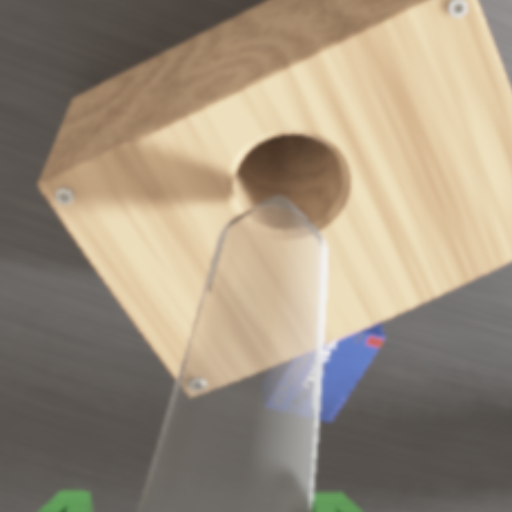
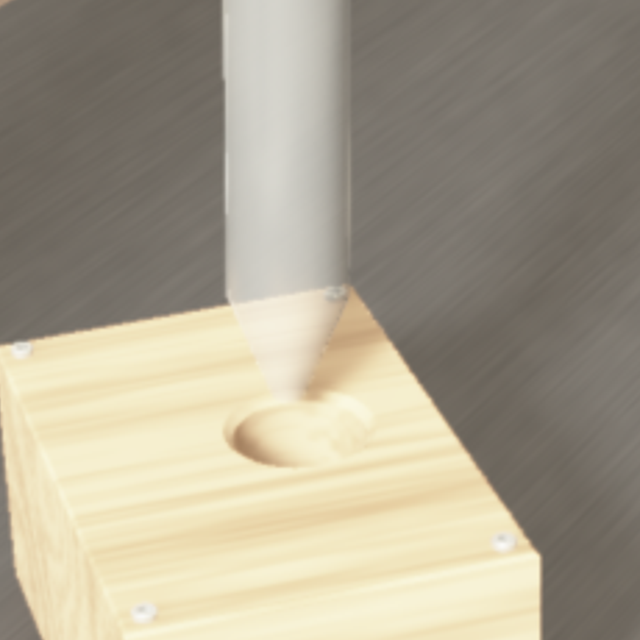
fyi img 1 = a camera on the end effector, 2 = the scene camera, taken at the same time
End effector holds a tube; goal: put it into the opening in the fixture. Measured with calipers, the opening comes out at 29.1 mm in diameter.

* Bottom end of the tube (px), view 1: [279, 206]
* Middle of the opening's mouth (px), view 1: [289, 186]
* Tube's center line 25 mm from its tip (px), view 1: [270, 259]
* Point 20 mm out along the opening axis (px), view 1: [297, 226]
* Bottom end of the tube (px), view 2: [288, 396]
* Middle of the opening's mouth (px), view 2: [299, 427]
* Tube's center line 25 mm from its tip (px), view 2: [288, 287]
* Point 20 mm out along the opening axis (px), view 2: [295, 346]
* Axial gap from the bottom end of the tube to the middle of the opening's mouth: 6 mm
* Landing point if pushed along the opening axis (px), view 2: [289, 419]
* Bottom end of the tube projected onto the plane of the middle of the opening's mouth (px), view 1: [277, 196]
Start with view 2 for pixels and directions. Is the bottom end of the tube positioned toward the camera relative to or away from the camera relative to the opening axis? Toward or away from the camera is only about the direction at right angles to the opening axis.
Away
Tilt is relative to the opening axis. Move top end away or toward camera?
toward
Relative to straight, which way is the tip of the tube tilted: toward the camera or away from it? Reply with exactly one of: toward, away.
toward
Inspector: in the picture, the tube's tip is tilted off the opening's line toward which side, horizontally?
Left
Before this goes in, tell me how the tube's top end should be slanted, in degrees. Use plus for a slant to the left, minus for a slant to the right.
+2°
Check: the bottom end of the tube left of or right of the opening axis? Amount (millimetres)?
2 mm left
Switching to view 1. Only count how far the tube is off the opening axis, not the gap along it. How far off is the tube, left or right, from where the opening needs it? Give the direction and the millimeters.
4 mm left
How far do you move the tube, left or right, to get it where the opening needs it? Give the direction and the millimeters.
4 mm right
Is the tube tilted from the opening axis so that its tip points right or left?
Right
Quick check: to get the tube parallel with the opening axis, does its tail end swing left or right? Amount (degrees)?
9° right
